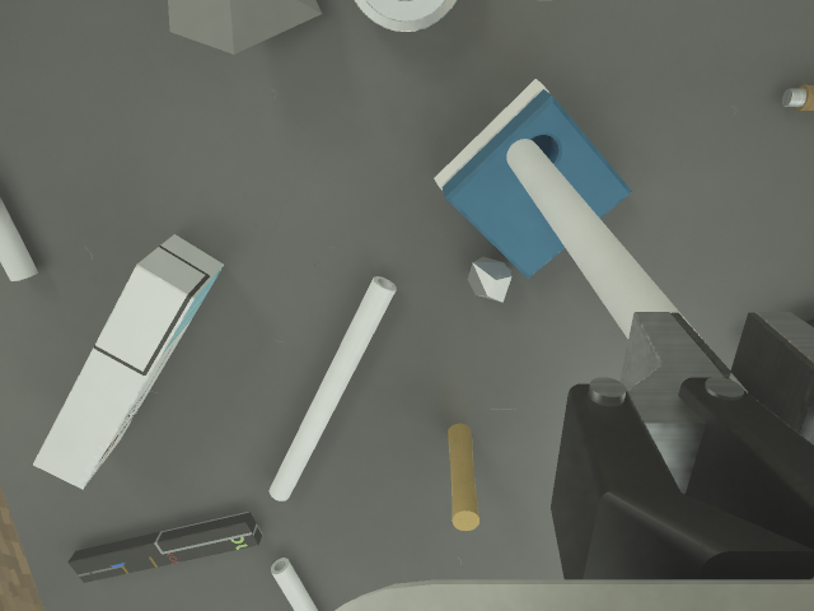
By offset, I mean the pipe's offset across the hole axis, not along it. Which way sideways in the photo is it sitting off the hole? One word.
left

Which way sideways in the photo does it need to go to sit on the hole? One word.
right

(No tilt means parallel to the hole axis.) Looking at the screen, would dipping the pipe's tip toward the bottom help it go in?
Yes

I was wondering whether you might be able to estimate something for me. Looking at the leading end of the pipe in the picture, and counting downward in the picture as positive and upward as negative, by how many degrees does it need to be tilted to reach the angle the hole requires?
+5°

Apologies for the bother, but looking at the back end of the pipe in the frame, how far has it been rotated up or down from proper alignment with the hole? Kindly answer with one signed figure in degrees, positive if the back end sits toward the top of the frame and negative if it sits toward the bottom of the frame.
-5°

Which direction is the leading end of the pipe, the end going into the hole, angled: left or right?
left

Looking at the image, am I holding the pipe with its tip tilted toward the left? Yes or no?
Yes

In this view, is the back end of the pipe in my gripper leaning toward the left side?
No

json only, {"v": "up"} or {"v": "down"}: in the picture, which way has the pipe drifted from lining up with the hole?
{"v": "up"}
